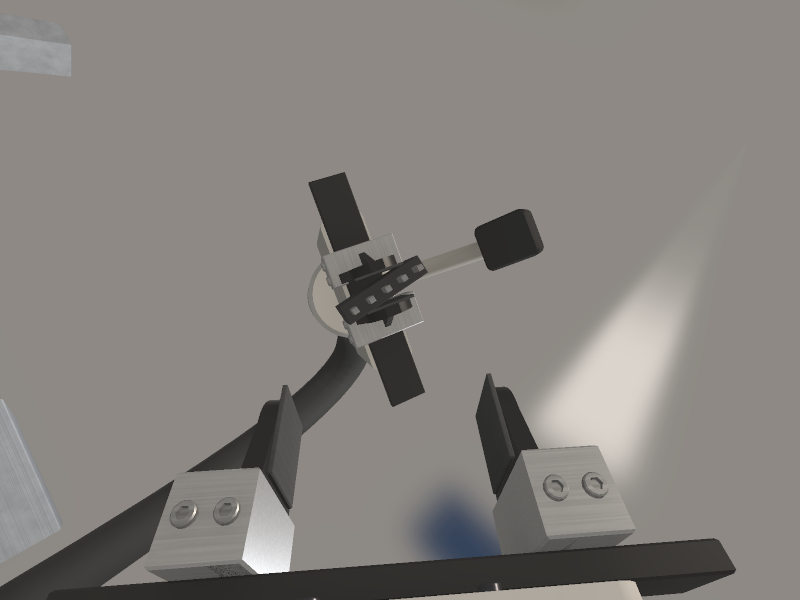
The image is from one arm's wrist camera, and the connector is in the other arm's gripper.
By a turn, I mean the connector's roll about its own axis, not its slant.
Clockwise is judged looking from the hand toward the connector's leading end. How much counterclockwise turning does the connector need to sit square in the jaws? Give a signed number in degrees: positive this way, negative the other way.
13
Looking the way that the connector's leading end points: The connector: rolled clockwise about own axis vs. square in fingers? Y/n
yes
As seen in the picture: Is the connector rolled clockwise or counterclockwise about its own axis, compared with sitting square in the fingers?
counterclockwise
